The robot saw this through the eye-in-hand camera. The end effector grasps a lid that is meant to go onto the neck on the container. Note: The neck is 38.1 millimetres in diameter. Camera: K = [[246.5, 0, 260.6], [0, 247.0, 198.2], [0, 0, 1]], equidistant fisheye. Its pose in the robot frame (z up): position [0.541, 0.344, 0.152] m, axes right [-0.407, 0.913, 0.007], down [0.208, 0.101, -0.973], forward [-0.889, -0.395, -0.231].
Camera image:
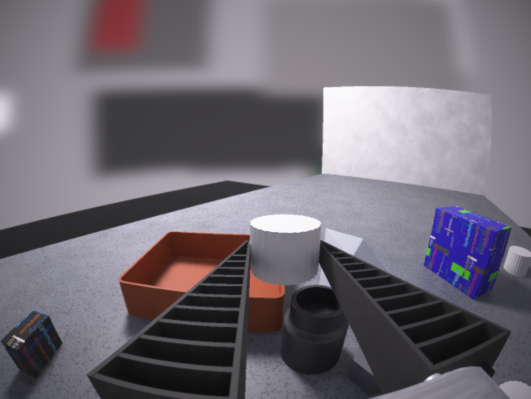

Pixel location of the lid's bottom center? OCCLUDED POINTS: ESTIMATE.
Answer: (284, 269)
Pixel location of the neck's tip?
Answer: (319, 299)
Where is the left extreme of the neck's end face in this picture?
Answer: (292, 297)
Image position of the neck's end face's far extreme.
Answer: (319, 284)
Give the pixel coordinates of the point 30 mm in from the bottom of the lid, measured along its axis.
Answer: (285, 224)
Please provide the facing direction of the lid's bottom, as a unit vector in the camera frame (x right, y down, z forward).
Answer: [0.00, 0.99, 0.15]
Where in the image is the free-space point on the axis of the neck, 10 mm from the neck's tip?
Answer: (321, 287)
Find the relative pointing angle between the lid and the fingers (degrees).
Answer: 90°
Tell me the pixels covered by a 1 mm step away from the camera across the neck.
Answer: 0.9
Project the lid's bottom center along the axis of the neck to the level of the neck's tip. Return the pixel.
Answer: (283, 293)
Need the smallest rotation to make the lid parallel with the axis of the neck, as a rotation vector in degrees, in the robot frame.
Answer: [-2, 4, 0]
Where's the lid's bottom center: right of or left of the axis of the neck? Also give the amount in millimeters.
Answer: left, 25 mm
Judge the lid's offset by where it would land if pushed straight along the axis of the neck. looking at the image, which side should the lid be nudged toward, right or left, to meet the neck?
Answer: right
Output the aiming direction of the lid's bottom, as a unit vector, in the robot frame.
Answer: [0.07, 0.04, -1.00]
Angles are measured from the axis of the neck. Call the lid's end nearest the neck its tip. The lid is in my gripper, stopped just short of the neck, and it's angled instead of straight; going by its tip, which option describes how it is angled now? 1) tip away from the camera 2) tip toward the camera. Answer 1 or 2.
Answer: 2
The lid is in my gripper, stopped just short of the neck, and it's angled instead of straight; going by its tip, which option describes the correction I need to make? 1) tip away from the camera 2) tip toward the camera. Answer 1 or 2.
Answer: 1
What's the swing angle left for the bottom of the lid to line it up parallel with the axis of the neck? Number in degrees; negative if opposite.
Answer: 2
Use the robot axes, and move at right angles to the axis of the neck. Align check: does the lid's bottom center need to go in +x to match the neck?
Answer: no
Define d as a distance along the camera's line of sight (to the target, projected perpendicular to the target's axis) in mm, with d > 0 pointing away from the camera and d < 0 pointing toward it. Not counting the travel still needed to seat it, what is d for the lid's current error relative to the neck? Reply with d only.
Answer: 3
